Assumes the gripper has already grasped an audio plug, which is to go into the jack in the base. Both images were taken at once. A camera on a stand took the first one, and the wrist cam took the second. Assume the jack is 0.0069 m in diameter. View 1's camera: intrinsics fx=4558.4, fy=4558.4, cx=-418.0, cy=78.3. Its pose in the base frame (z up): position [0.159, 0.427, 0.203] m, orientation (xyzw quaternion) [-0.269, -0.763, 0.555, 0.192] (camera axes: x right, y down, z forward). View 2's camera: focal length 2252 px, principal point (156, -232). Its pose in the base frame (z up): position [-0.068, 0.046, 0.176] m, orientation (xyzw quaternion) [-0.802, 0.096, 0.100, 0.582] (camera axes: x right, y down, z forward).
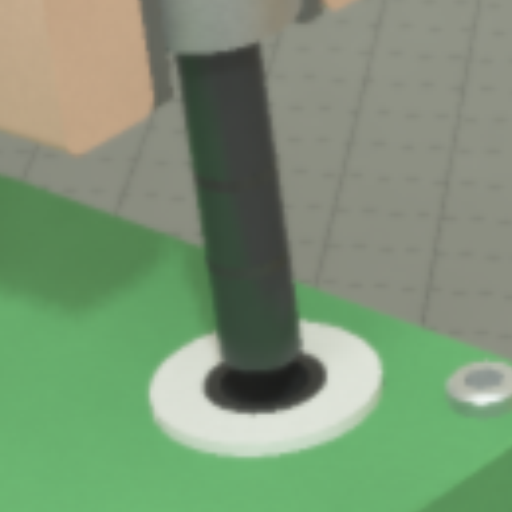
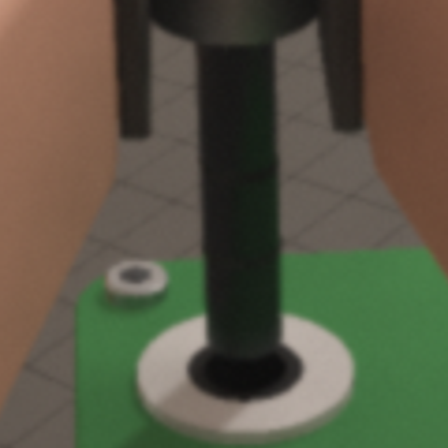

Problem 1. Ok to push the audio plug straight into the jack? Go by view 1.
Yes. It's lined up and straight, so push it straight in.
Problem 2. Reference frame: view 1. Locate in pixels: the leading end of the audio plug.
(262, 359)
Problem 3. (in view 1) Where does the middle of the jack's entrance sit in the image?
(265, 380)
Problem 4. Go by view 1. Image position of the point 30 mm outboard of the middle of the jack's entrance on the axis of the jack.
(214, 35)
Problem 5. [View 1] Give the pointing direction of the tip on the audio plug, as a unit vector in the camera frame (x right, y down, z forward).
[0.19, 0.88, 0.44]
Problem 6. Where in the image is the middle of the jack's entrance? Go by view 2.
(245, 368)
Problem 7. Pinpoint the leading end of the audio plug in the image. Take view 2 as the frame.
(244, 347)
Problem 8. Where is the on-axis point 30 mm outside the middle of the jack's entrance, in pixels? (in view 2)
(235, 33)
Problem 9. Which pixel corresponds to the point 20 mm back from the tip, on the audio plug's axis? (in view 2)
(237, 126)
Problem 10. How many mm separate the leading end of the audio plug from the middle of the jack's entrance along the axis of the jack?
2 mm
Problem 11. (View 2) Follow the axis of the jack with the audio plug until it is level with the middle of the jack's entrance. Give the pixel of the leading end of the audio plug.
(245, 368)
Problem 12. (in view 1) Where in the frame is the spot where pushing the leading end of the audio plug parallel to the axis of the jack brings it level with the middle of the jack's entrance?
(265, 381)
